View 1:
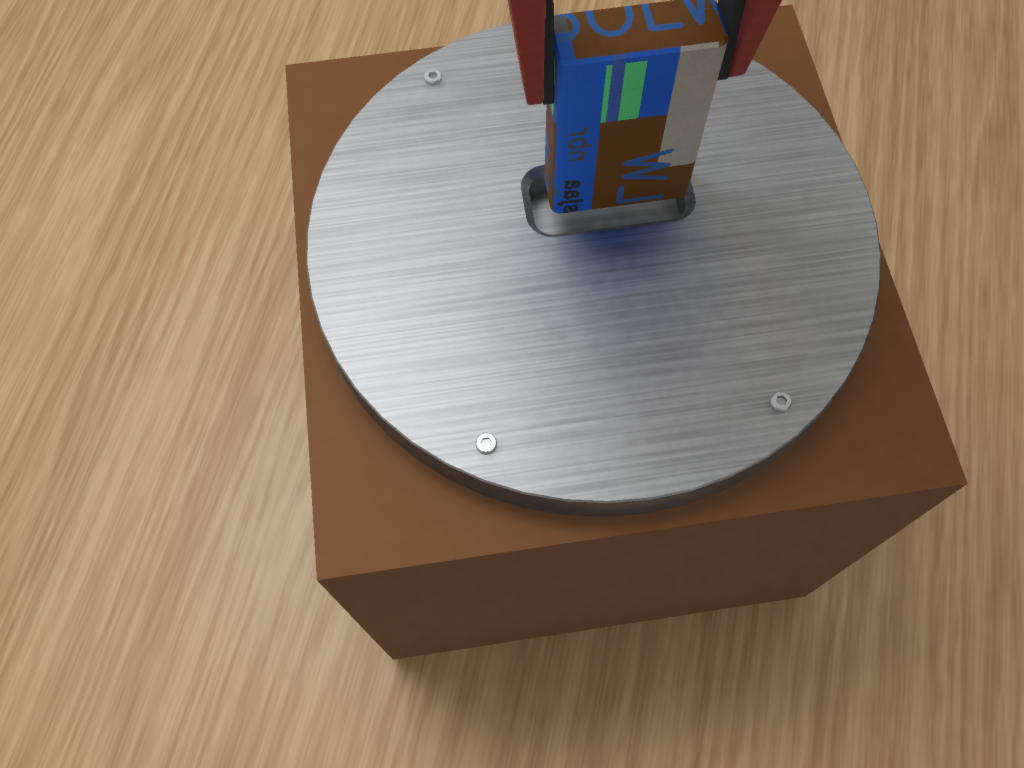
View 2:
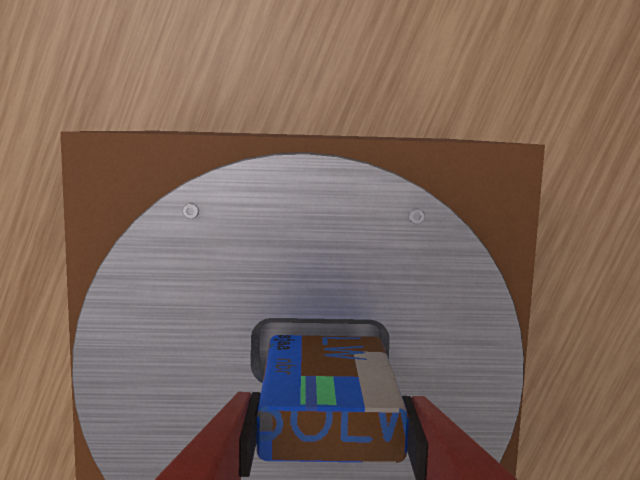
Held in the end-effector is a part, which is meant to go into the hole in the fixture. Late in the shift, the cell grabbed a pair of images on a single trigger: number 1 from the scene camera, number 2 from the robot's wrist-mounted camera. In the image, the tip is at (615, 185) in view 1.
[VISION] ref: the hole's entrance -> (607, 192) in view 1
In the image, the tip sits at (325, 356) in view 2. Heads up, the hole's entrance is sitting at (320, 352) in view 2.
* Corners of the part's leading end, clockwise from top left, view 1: (546, 174), (675, 157), (685, 196), (553, 213)
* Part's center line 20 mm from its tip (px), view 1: (623, 129)
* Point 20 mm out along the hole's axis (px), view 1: (615, 138)
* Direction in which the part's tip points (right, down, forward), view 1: [0.01, 0.40, 0.91]
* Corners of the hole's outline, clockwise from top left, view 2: (257, 324), (383, 326), (381, 380), (257, 378)
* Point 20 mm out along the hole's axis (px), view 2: (322, 378)
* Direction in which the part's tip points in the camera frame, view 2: [-0.02, -0.18, 0.98]
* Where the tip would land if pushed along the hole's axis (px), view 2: (325, 352)
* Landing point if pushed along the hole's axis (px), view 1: (614, 192)
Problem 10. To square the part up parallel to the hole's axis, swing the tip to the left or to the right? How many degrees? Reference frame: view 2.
0 deg
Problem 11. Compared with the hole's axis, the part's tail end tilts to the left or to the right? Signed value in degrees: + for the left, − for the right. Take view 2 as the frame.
0
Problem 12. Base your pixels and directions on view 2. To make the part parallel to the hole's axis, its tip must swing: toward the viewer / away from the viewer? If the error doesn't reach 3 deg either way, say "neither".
neither
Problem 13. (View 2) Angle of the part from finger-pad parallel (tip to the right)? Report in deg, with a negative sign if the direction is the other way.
-1
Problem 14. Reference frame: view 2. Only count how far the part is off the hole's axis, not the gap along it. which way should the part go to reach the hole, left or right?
left
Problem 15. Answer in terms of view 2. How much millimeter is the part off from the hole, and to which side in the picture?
1.5 mm to the right
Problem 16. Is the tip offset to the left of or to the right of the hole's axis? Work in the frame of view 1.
Right
